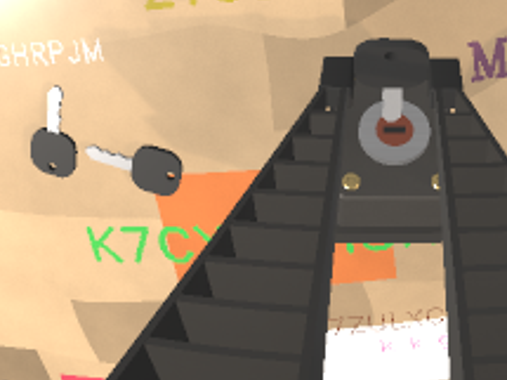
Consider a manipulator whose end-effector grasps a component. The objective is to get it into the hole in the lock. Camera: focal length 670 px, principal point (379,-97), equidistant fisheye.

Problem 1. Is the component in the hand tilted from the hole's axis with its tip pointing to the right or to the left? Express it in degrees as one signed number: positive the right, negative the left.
+3.1
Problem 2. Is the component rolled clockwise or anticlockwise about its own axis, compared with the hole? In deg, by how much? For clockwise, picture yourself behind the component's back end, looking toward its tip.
Hard to tell from this view: somewhere between 7.0° clockwise and 24.0° anticlockwise. A closer look or another angle would help.
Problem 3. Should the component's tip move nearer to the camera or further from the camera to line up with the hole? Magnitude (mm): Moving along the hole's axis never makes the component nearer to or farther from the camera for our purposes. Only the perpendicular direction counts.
nearer, 0.7 mm
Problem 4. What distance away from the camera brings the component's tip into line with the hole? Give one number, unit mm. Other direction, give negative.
-0.7
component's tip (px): (390,118)
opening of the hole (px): (394,129)
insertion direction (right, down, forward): [-0.05, 0.74, 0.67]
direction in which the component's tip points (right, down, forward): [0.01, 0.74, 0.67]
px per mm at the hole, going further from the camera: 2.6
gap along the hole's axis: 5.9 mm
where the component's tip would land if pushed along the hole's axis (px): (389,127)
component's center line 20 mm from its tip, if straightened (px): (394,86)
